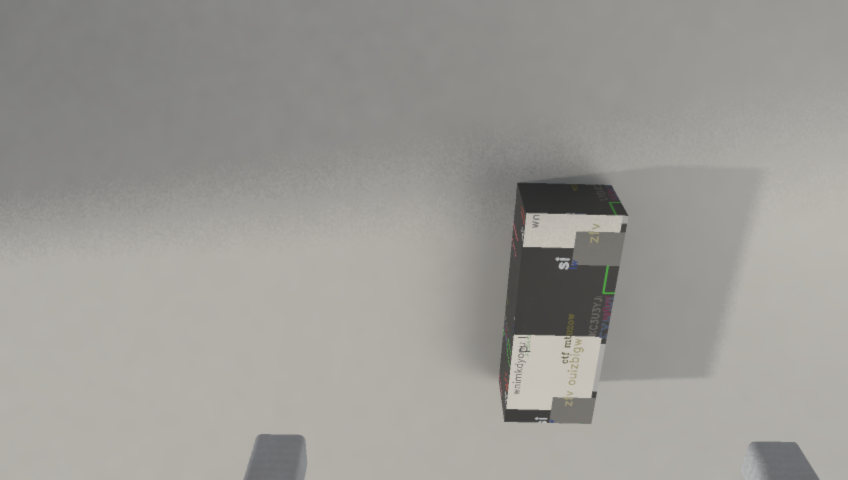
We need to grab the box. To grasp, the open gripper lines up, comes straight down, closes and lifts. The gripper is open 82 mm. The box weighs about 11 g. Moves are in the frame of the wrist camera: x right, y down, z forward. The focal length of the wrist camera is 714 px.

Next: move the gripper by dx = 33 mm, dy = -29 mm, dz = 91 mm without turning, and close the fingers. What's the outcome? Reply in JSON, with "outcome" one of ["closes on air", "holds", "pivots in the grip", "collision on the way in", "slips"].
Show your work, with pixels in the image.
Open fingertips: (459, 271) and (720, 275)
Their height above the table: 5 mm
Way in: clear.
The fingers overlap it by 16 mm from their tips.
Width at the pads: 28 mm
Once gripped, the pads press on it about 5° from head-on.
Weight: about 11 g
Center of mass: (555, 307), 9 mm horizontally from the middle of where it's gripped
The pads can hold that.
Answer: {"outcome": "holds"}

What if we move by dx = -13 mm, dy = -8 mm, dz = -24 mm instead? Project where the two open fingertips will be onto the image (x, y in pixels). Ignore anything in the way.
(197, 446) and (730, 453)

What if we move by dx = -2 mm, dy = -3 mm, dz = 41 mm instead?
(324, 386) and (659, 391)

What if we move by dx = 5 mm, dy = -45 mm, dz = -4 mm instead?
(329, 211) and (780, 217)

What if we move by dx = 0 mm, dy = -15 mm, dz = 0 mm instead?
(306, 369) and (743, 375)
